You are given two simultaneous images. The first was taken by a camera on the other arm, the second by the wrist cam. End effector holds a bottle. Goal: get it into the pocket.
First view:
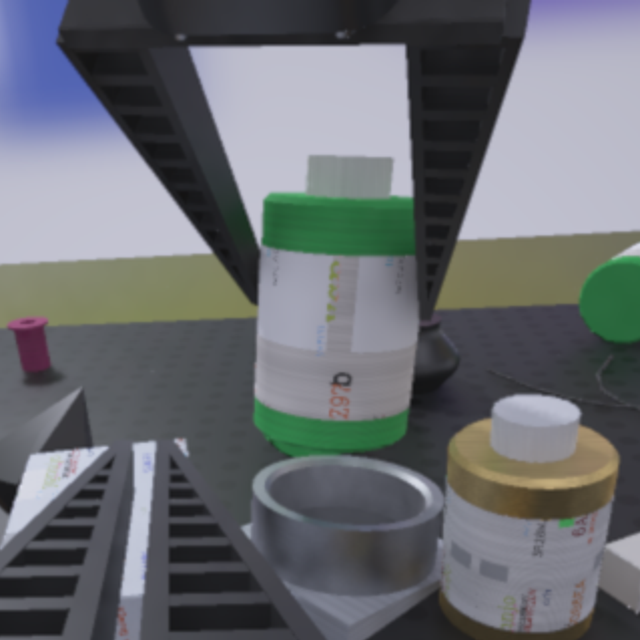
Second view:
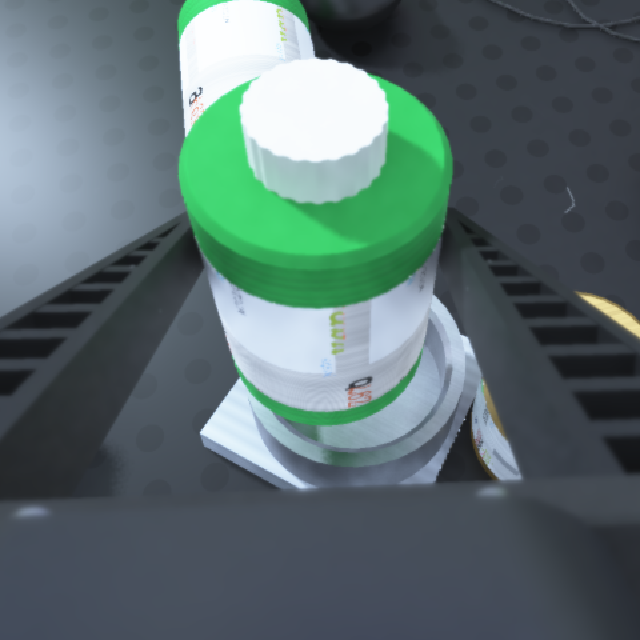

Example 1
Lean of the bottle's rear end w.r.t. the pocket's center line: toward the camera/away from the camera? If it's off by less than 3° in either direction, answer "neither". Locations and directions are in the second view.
neither
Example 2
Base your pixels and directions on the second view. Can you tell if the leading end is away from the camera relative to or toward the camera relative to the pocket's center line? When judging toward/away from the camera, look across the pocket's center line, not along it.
Toward
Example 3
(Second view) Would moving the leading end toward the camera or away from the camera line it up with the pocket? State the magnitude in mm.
Away, 6.4 mm
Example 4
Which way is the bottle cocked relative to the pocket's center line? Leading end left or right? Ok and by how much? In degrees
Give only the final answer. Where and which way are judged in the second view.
0°
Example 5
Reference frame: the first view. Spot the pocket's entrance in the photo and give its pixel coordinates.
(347, 488)
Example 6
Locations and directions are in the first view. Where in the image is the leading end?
(328, 427)
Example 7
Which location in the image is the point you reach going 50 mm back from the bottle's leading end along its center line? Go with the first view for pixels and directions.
(339, 290)
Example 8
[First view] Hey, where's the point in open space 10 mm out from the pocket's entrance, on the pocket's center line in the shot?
(349, 464)
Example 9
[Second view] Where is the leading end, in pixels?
(329, 338)
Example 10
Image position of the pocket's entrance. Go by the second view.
(355, 357)
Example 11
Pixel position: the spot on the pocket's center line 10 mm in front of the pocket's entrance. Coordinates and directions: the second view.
(355, 343)
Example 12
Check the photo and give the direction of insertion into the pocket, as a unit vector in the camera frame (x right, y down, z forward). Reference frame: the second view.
[-0.06, 0.58, 0.81]
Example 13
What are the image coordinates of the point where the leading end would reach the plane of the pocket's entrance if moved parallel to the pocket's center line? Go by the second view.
(331, 376)
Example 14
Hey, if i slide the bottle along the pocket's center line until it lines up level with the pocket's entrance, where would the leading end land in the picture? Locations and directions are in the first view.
(323, 491)
